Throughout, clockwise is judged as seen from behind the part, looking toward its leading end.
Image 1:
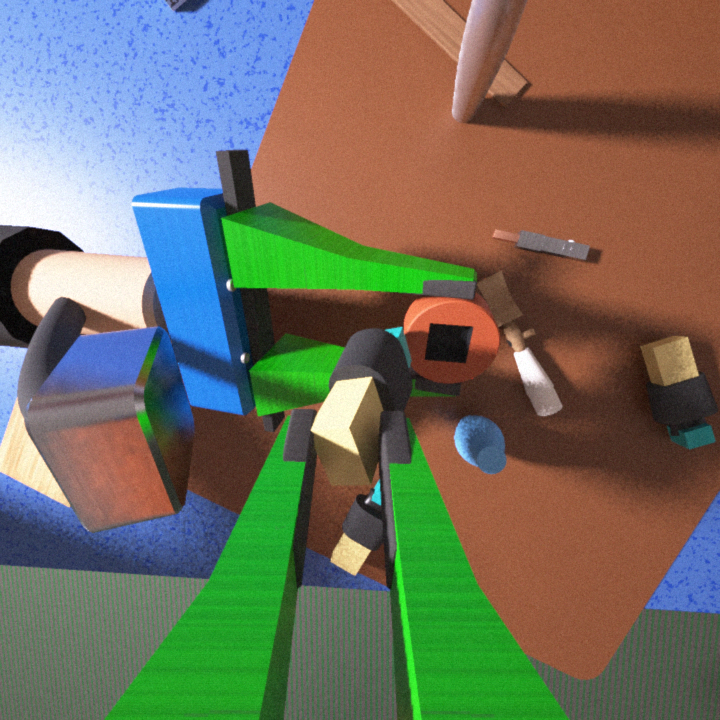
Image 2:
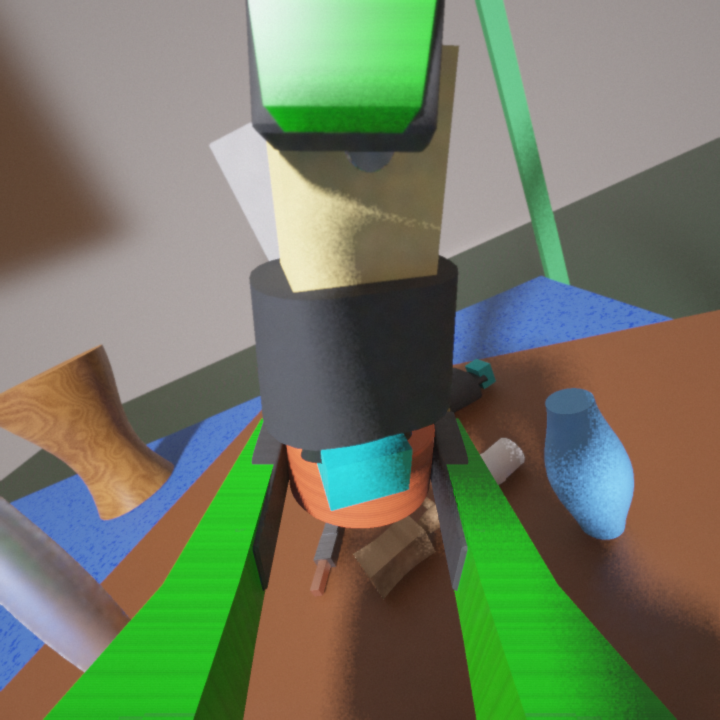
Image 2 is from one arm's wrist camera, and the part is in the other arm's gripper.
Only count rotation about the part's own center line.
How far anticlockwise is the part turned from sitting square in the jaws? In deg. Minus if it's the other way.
20
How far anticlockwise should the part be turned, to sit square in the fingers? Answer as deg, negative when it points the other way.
-20
